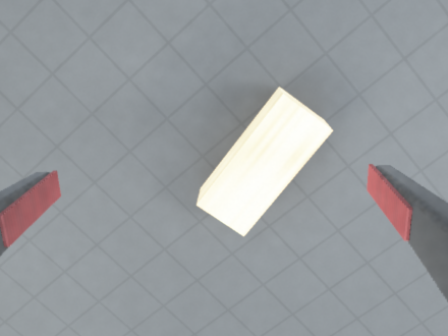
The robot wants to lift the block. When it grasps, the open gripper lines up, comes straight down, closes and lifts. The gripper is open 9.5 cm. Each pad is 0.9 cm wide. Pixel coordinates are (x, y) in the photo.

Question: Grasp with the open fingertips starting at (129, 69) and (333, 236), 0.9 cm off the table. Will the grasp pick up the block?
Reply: Yes.
